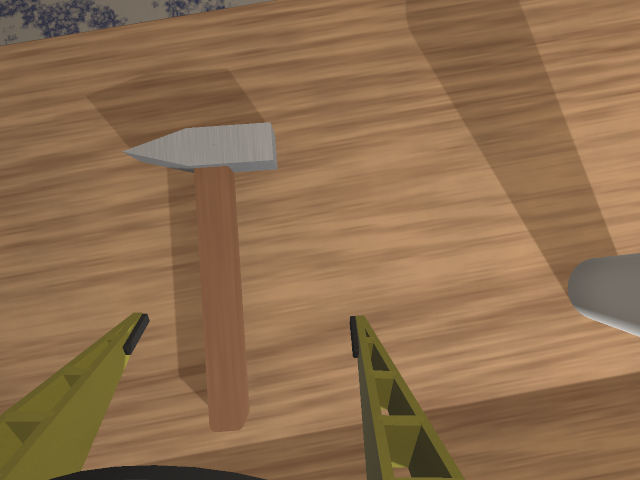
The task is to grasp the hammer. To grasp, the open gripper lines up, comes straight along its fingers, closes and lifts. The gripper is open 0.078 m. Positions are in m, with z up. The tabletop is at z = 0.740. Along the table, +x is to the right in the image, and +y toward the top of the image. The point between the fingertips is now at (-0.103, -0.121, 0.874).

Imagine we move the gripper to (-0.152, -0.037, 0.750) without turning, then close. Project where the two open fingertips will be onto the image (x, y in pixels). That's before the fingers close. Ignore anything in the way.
(164, 173) and (268, 175)

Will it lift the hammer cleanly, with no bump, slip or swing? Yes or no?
Yes
